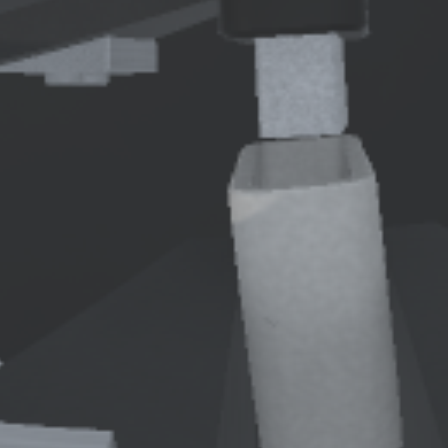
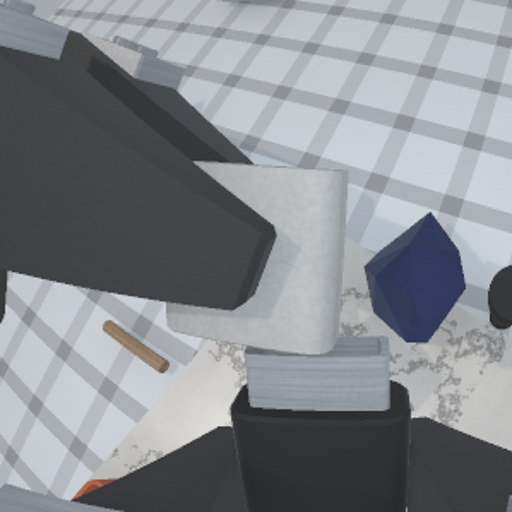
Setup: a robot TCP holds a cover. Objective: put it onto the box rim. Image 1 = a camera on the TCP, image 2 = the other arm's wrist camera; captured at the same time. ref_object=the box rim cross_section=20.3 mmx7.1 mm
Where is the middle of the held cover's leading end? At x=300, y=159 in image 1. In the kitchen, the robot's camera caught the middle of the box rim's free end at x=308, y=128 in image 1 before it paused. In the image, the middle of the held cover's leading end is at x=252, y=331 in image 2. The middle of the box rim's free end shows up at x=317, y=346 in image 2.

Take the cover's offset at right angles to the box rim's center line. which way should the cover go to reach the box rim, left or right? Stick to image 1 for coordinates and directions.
right
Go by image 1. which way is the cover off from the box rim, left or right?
left
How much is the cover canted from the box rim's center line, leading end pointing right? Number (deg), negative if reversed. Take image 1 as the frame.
-2
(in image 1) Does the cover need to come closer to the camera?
No.
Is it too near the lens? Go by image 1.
Yes
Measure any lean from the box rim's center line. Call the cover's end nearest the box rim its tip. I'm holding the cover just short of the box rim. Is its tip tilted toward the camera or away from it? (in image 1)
Toward the camera.
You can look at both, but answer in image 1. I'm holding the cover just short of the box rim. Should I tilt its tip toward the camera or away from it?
Away from the camera.
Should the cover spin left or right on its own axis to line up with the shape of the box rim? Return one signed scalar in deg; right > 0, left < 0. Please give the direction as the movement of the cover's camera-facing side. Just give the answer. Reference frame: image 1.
-4
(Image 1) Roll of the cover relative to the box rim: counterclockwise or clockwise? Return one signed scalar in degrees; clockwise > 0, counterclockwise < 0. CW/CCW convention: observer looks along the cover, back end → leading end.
4
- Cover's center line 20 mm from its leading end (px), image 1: x=324, y=365
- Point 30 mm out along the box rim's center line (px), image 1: x=329, y=413
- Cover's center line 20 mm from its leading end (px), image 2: x=256, y=195
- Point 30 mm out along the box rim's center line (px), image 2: x=308, y=134
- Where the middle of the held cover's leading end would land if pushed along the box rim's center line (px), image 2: x=253, y=344
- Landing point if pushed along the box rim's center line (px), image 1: x=299, y=135
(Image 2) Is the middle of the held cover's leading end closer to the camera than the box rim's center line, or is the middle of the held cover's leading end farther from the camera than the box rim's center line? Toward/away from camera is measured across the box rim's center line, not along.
Farther
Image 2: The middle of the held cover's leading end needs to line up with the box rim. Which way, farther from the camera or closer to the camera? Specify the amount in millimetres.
Closer, 2 mm
